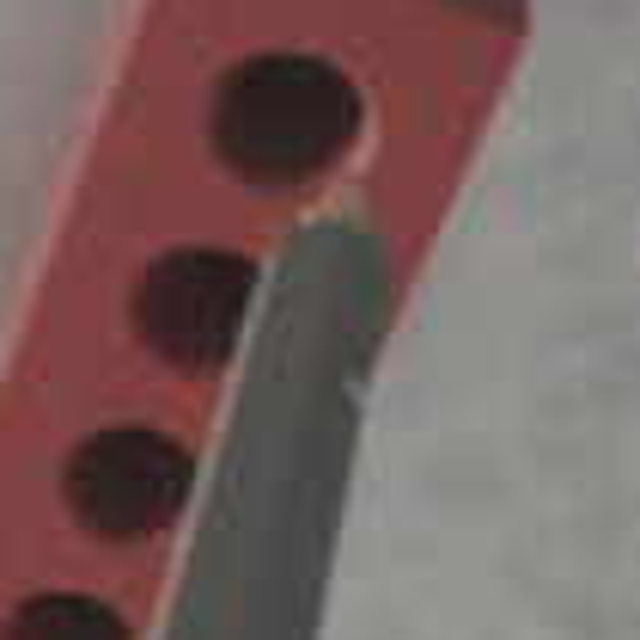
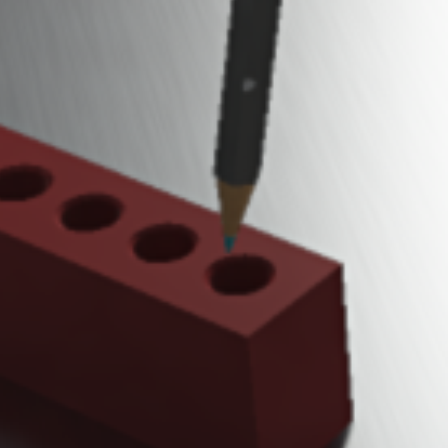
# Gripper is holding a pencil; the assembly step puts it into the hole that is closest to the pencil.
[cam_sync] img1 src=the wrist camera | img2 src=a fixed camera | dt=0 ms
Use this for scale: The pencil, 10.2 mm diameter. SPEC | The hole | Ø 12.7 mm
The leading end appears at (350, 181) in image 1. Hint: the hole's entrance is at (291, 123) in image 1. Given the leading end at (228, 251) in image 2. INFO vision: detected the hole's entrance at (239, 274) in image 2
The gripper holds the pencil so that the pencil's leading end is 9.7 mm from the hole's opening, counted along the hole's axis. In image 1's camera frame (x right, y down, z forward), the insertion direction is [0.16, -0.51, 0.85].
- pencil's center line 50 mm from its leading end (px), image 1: (280, 456)
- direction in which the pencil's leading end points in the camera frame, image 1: [0.19, -0.35, 0.92]
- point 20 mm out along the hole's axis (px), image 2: (231, 193)
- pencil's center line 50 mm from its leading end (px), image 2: (252, 40)
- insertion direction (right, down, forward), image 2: [-0.02, 0.83, 0.55]
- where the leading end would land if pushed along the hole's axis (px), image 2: (232, 290)
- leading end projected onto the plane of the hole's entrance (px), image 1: (358, 121)

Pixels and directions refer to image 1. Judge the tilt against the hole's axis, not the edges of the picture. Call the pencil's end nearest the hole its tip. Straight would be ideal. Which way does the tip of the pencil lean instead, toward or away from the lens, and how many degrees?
Away from the lens, 10°

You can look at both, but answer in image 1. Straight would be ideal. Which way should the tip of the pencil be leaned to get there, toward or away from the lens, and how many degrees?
Toward the lens, 10°

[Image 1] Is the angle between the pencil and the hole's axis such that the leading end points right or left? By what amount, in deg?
right, 3 degrees

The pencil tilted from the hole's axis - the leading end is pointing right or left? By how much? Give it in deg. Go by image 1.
right, 3 degrees

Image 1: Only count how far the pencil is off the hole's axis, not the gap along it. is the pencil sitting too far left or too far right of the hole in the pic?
too far right

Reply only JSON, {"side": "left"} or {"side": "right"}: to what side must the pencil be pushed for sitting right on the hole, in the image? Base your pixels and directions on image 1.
{"side": "left"}
